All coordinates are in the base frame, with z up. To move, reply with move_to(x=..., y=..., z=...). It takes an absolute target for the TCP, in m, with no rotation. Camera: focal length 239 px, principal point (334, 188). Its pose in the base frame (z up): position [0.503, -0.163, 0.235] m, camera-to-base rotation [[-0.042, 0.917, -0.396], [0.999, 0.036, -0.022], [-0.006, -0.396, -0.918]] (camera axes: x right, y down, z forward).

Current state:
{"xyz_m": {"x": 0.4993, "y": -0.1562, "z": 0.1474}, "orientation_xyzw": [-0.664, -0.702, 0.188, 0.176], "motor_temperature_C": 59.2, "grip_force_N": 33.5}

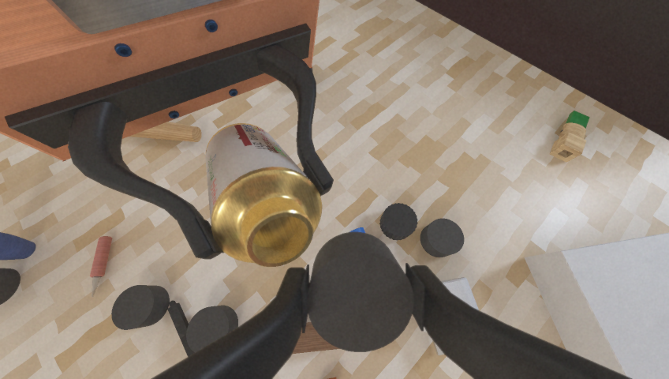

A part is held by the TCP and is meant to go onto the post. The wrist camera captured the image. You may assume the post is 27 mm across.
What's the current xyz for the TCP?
{"x": 0.4993, "y": -0.1562, "z": 0.1474}
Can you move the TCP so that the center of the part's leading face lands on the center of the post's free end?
move_to(x=0.4892, y=-0.1849, z=0.1524)
